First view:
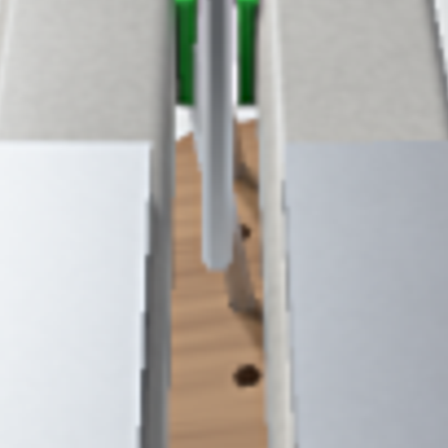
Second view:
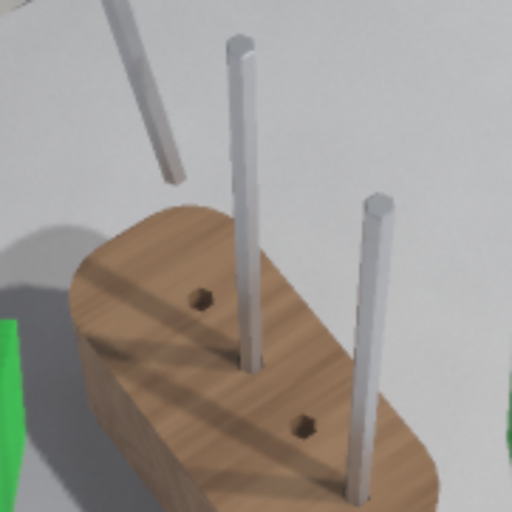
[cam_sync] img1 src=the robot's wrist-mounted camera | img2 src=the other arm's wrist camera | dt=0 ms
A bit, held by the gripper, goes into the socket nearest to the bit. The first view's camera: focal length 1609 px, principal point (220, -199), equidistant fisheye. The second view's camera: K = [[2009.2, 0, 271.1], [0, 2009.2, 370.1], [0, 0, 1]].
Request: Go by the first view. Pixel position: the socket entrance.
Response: (247, 376)
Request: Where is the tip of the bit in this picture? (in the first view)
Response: (217, 260)
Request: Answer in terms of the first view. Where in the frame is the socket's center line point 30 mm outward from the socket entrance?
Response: (212, 217)
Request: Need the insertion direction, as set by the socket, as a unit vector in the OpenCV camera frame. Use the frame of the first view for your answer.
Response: [0.14, 0.83, 0.54]
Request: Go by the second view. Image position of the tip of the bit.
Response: (175, 175)
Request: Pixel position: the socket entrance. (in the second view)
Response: (200, 299)
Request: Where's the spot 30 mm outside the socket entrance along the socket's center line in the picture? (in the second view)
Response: (191, 183)
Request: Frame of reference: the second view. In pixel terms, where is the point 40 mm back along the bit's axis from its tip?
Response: (118, 7)
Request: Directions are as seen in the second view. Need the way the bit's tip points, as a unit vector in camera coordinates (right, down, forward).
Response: [0.11, 0.37, 0.92]
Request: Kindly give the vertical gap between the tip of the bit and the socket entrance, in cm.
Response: 2.7 cm
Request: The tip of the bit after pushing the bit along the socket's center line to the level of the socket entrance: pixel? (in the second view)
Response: (185, 279)
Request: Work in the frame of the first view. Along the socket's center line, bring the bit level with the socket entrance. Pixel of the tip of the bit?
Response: (248, 400)
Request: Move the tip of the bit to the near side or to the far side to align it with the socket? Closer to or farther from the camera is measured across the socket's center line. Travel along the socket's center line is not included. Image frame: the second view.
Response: near side
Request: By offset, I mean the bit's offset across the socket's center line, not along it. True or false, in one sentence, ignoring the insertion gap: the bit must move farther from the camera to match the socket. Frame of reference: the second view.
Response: False, it must not move farther from the camera.
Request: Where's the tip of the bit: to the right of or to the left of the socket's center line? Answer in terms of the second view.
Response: left
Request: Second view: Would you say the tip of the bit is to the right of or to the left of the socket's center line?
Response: left
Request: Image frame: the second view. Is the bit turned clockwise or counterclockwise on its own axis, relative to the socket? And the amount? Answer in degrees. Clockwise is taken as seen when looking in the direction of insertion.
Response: Unclear from this view: somewhere between 10 degrees clockwise and 21 degrees counterclockwise. A closer look or another angle would help.
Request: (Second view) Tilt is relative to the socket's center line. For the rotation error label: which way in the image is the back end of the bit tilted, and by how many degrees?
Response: Left, 6°
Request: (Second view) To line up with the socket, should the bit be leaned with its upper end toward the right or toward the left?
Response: Its upper end should be leaned toward the right.
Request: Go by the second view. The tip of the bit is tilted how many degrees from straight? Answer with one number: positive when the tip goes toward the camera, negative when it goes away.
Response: -5°
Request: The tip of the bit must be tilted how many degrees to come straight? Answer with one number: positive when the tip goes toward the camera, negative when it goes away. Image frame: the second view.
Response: +5°
